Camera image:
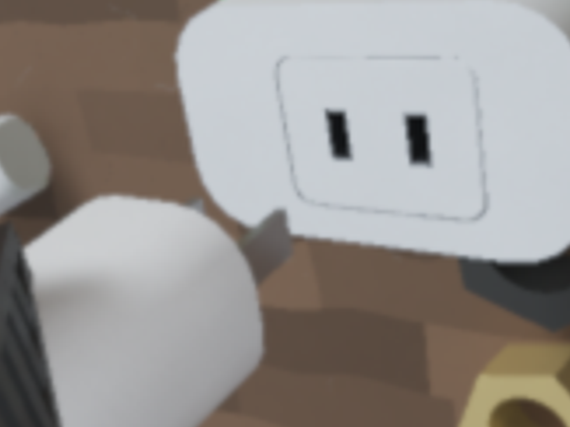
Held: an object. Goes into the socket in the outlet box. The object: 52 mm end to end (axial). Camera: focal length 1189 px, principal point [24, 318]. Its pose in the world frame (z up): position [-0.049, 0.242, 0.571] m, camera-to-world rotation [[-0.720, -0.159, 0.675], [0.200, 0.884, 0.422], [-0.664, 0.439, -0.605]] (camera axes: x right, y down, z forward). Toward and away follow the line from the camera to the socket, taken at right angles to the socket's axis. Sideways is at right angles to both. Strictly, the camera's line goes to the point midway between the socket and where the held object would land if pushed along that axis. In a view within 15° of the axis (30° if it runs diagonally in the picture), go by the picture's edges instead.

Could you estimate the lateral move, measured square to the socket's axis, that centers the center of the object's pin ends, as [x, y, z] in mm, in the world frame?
[0.2, 4.7, -0.4]
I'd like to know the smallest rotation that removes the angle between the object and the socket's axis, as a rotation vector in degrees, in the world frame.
[-1, 0, 0]
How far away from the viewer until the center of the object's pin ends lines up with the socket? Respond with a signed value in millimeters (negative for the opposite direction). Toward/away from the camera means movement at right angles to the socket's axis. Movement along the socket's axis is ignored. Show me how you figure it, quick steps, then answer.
Leading end at [243, 223], socket at [377, 137]
Gap along the axis ≈ 35.5 mm
Pushed straight in, it lands at [375, 108]
Its miss has a component of 18.7 px toward the viewer
Scale that way ≈ 5.72 px/mm
Offset = 18.7 / 5.72 = 3.3 mm
So: 3.3
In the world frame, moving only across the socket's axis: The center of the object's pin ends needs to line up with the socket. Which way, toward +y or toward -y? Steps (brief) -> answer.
Move toward the bottom of the picture ≈ 3.5 mm, along [-0.65, 0.76, -0.07]
Move away from the viewer ≈ 3.3 mm, along [0.76, 0.64, -0.06]
y: 3.5 × 0.76 + 3.3 × 0.64 = 4.8 mm
So: +y
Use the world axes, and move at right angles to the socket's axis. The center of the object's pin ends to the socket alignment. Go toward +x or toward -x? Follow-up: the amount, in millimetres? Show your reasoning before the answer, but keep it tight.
Move toward the bottom of the picture ≈ 3.5 mm, along [-0.65, 0.76, -0.07]
Move away from the viewer ≈ 3.3 mm, along [0.76, 0.64, -0.06]
x: 3.5 × -0.65 + 3.3 × 0.76 = 0.2 mm
So: 0.2 mm +x
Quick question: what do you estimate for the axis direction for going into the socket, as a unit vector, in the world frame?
[0.00, -0.09, -1.00]
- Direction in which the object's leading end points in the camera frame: [0.65, -0.51, 0.57]
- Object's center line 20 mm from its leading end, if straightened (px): [152, 302]
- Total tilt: 1°
